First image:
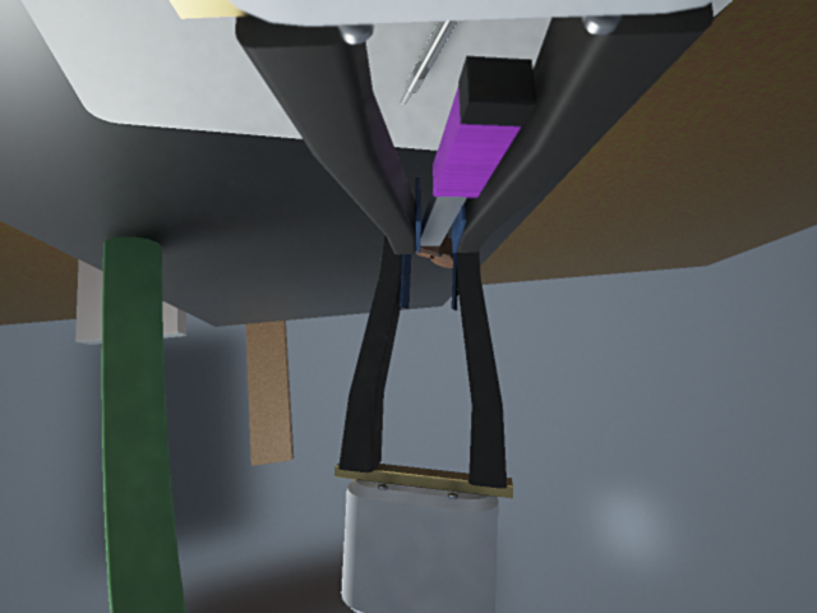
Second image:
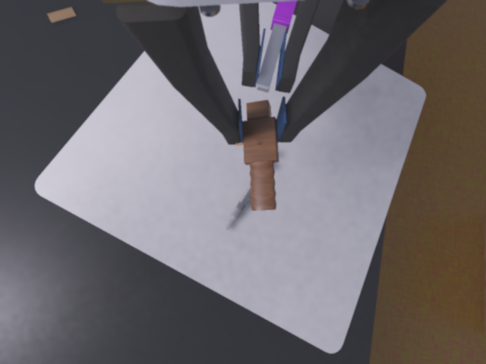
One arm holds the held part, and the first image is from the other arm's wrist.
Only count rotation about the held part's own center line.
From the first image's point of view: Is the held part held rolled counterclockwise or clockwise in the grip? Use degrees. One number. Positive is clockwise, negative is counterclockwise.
14
